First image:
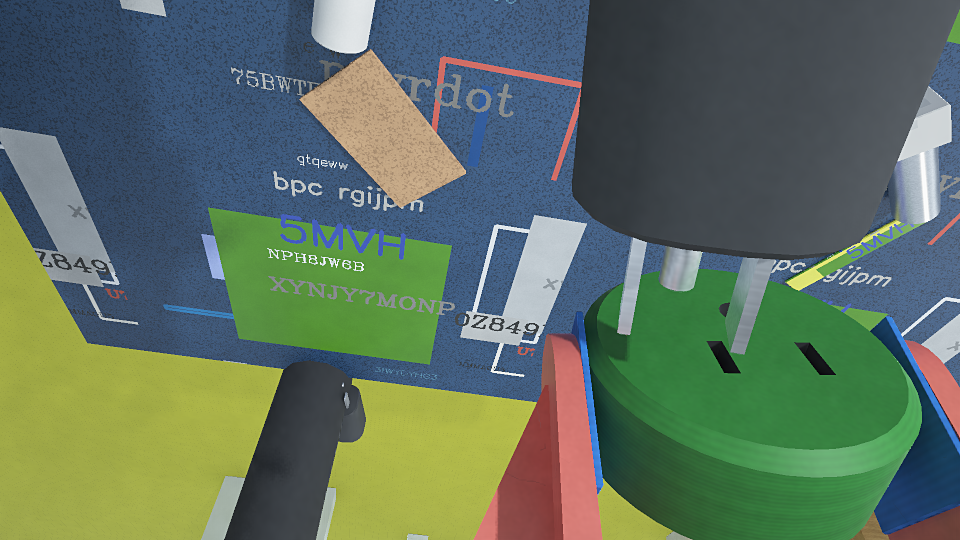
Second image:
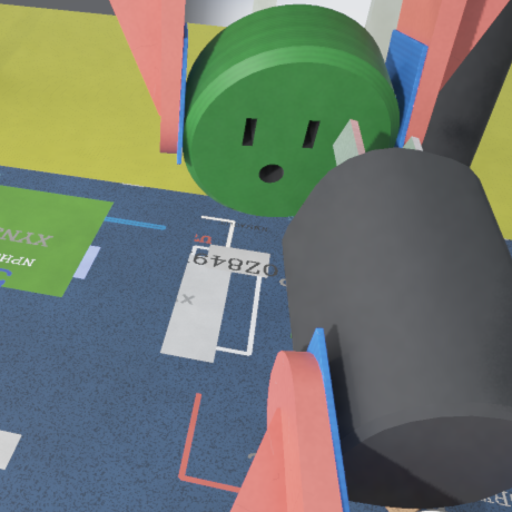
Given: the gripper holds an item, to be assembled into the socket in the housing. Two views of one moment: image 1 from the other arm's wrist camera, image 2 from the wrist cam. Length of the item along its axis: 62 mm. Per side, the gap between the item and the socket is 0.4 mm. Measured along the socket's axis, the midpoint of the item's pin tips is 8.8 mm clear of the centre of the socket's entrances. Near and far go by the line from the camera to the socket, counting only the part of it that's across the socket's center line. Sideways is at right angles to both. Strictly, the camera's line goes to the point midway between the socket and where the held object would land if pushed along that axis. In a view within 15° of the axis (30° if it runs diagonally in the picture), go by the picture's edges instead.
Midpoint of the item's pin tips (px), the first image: (676, 307)
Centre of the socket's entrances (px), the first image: (753, 334)
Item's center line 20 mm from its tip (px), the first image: (710, 159)
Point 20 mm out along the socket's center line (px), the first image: (793, 210)
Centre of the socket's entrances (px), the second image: (275, 152)
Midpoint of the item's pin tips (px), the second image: (360, 160)
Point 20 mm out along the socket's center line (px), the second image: (283, 220)
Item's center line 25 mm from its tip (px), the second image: (383, 257)
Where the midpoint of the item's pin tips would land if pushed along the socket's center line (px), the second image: (353, 131)
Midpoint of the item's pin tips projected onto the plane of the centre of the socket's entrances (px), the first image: (664, 360)
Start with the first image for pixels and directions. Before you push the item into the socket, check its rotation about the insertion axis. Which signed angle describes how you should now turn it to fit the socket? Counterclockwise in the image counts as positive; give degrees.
+15.0°
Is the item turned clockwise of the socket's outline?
Yes.
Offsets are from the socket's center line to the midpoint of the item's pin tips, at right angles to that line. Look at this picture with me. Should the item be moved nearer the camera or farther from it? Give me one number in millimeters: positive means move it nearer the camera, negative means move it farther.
-12.4 mm
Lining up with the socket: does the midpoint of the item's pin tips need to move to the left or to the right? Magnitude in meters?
0.0102 m right
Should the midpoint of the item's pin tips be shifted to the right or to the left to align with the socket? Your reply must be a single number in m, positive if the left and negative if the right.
-0.0102
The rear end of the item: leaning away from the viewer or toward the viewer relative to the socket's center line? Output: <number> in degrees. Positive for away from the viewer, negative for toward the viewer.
0.0
